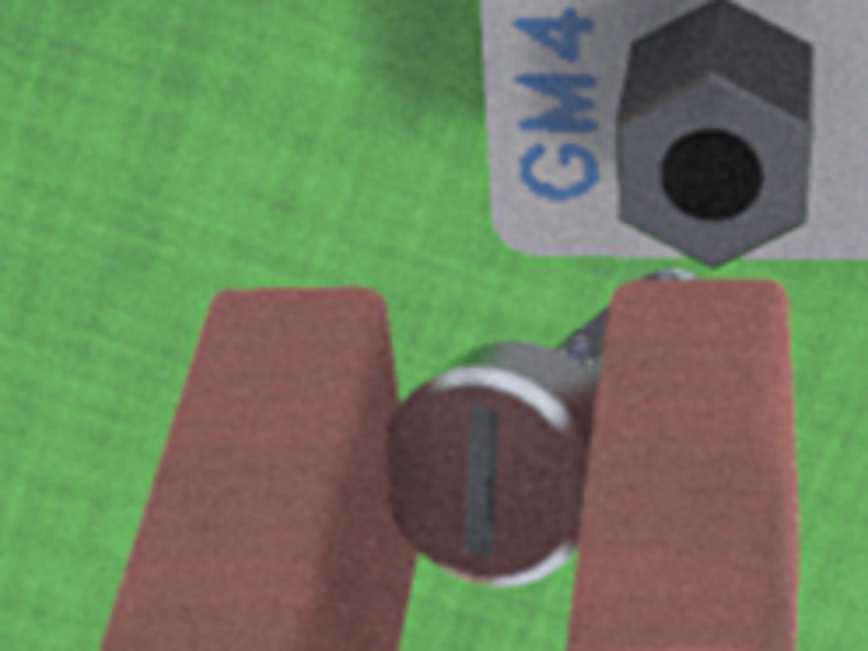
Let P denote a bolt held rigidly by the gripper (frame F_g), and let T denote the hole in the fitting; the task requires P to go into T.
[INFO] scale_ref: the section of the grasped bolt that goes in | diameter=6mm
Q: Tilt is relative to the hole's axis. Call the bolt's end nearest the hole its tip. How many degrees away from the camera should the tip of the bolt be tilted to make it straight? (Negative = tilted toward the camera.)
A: -10°
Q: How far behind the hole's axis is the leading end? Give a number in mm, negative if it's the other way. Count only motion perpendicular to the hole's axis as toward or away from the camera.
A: 0.2
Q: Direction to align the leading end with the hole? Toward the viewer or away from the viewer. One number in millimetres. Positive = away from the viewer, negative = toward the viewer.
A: -0.2
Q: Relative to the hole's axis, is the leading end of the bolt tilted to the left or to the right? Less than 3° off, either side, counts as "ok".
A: right
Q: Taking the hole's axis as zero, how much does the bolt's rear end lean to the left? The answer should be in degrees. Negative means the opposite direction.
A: 15
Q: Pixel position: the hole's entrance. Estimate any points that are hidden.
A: (711, 175)
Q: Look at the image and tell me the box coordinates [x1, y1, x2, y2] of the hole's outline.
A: [659, 128, 763, 222]
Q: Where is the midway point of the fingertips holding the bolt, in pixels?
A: (513, 422)
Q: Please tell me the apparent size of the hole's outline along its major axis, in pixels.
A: 105
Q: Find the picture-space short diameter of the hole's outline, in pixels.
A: 94
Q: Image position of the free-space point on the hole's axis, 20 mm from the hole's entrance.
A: (692, 324)
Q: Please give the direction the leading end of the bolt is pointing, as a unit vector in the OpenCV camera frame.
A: [0.23, -0.24, 0.94]
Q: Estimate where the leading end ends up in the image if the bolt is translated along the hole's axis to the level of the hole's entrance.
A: (693, 176)
